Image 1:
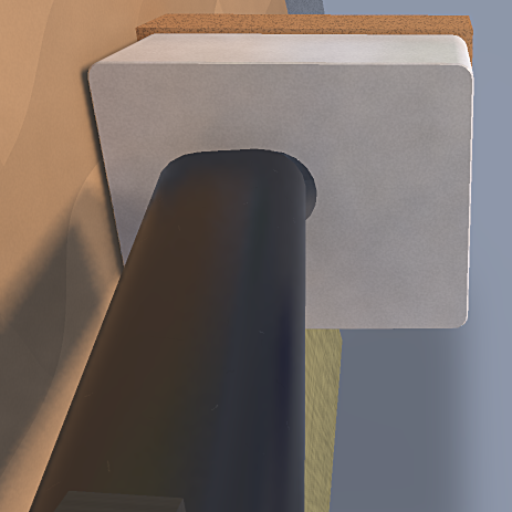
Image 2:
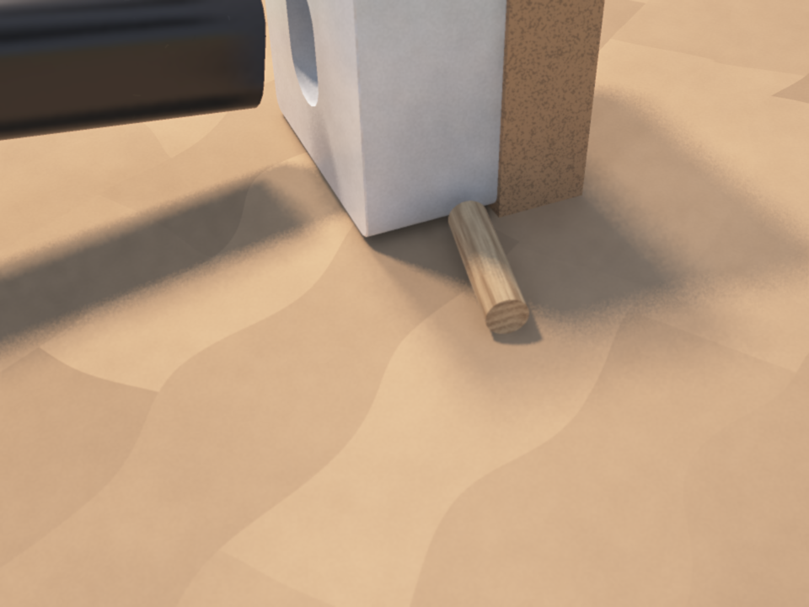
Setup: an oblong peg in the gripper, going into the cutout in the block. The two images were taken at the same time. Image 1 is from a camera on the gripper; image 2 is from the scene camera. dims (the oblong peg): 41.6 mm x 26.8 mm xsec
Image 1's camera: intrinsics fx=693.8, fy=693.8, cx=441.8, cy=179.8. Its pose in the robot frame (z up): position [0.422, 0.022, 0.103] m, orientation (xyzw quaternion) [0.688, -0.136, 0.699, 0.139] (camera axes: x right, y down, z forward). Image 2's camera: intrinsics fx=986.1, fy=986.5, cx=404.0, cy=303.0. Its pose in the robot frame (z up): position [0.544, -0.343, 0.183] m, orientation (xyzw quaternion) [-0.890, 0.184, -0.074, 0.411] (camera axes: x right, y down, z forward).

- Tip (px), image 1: (232, 192)
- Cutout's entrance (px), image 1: (249, 191)
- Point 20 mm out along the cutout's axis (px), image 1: (232, 219)
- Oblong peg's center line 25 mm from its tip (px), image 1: (223, 239)
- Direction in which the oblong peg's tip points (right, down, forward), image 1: [-0.17, -0.48, 0.86]
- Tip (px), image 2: (248, 43)
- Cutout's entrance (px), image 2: (301, 41)
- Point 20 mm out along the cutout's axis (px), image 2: (239, 53)
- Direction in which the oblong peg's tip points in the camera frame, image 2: [0.87, -0.21, 0.46]
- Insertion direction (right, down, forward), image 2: [0.92, -0.27, 0.28]
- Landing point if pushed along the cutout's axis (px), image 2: (295, 33)
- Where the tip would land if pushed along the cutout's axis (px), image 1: (245, 172)
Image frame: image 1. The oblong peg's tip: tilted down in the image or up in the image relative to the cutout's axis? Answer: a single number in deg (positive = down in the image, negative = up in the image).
-6
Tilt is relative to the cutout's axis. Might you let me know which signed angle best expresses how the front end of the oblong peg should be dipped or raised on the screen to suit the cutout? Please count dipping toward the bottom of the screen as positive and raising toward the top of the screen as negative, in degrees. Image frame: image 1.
+6°
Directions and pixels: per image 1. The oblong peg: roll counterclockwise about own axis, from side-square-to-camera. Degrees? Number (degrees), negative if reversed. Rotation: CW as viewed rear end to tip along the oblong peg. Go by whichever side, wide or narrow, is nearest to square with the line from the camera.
16
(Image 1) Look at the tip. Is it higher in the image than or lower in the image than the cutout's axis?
Higher
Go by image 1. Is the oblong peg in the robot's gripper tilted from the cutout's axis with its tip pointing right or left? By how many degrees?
9° left
